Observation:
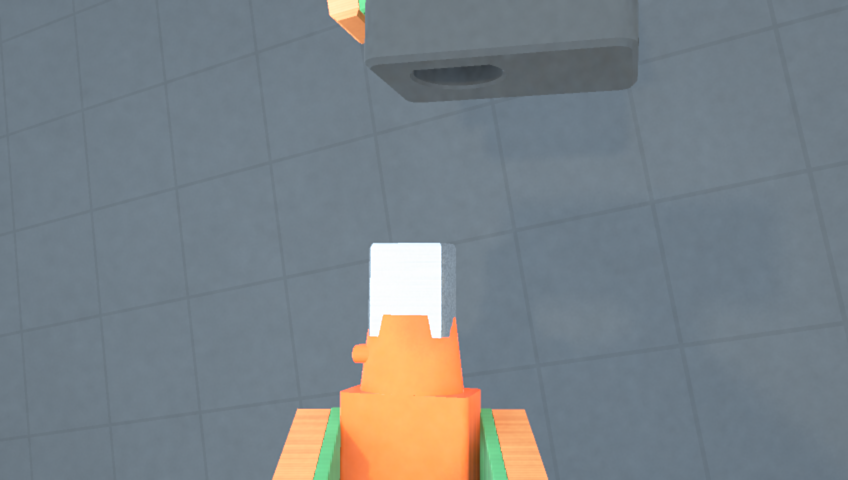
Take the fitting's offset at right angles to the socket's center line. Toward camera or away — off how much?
1 mm toward the camera.

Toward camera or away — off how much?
1 mm toward the camera.

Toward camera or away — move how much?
1 mm away from the camera.

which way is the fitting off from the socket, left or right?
left
